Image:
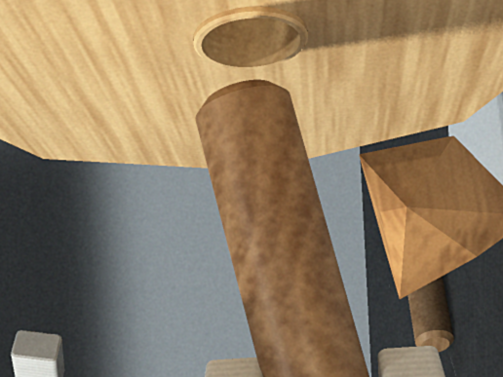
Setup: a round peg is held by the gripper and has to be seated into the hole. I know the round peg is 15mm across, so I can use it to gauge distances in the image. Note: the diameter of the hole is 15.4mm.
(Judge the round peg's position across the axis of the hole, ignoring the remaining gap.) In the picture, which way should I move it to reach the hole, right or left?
right

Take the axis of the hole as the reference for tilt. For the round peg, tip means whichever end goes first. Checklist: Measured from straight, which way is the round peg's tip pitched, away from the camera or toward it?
The tip is pitched 4° toward the camera.

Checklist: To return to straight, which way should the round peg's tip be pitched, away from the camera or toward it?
The tip should be pitched 4° away from the camera.

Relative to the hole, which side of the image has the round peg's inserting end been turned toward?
Left
